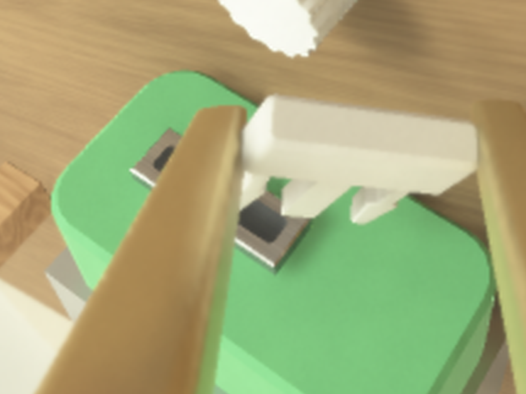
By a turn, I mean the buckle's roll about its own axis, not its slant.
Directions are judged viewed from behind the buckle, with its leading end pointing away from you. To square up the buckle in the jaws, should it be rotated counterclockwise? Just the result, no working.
Yes
